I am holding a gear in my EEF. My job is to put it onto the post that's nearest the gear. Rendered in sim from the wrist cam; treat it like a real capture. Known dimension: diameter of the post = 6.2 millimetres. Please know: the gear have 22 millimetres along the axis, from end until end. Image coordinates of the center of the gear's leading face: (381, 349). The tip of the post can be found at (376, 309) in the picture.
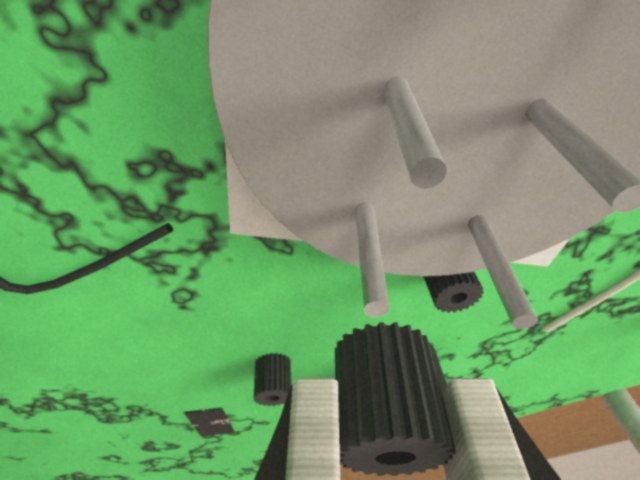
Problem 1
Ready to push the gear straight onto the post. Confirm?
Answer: Yes. It's lined up and straight, so guide it straight on.
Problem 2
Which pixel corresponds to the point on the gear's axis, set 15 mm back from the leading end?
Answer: (390, 419)
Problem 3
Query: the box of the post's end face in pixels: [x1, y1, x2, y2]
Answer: [363, 301, 389, 316]
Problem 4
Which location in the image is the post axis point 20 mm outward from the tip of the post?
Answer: (386, 389)
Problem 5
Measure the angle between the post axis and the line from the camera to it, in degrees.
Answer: 53
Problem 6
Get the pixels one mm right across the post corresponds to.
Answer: 4.1
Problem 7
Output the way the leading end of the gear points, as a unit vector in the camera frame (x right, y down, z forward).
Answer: [0.00, -0.68, 0.74]
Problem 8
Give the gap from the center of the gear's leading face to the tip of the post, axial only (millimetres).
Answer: 10.8
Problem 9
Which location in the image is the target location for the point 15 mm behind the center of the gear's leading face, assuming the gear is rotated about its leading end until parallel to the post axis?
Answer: (390, 419)
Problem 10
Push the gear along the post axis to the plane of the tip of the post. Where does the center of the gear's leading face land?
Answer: (376, 309)
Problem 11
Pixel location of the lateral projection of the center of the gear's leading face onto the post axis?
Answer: (381, 349)
